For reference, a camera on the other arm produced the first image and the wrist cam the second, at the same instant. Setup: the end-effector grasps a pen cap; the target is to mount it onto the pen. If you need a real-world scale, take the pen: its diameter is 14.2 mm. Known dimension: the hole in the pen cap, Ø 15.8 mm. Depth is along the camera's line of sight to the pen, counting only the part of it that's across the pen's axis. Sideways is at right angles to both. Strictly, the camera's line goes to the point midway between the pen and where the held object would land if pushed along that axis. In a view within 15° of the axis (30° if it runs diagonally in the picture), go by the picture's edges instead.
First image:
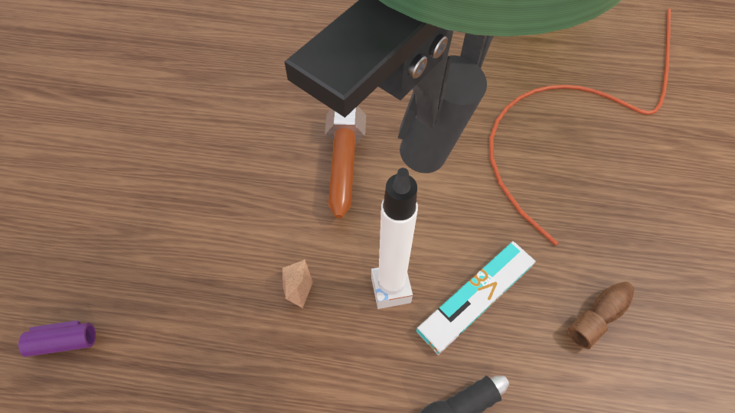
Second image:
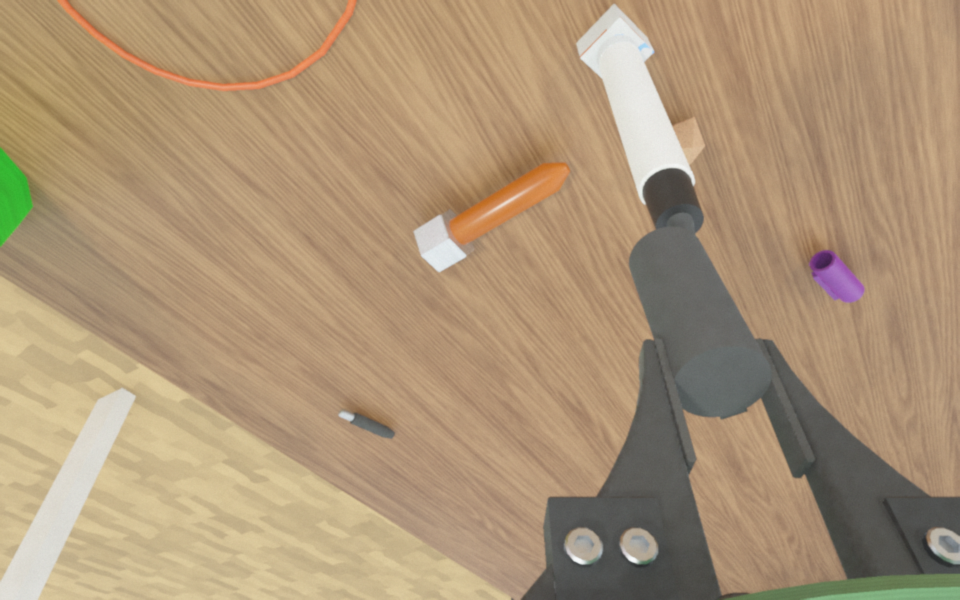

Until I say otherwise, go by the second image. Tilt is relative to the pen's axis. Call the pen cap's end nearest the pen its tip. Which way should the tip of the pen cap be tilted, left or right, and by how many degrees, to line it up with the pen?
Right, 4 degrees
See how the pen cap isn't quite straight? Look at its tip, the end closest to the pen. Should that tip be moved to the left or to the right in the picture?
Right
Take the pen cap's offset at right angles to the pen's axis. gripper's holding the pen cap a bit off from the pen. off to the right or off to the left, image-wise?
to the left
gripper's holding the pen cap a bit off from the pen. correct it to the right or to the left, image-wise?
to the right
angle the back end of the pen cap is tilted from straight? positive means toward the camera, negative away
+9°
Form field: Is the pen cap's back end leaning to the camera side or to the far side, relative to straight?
The back end leans 9° to the camera side.
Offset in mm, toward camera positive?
6.1 mm
